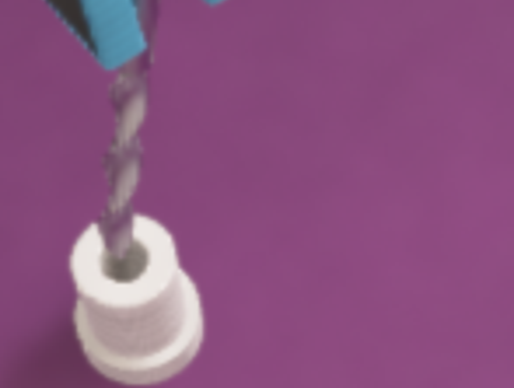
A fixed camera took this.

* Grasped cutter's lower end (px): [112, 245]
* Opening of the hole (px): [123, 259]
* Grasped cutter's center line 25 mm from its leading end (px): [124, 133]
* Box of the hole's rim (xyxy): [97, 236, 148, 282]
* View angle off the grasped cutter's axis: 40°
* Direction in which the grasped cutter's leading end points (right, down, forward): [-0.14, 0.57, 0.81]
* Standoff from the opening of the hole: 9.6 mm
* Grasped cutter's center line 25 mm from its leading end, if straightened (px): [90, 164]
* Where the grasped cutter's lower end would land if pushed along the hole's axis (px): [120, 273]
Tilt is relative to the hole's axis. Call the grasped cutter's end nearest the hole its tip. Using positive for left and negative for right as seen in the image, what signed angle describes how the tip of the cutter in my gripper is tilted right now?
14°
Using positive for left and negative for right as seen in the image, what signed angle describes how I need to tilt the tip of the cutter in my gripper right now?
-14°
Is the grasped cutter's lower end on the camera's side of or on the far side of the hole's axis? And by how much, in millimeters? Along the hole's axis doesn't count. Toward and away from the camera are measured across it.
2.2 mm to the camera's side
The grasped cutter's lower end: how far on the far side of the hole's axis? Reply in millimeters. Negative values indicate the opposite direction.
-2.2
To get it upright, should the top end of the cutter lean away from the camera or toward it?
toward
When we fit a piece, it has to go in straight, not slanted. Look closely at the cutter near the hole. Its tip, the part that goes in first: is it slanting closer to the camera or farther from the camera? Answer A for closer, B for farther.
A
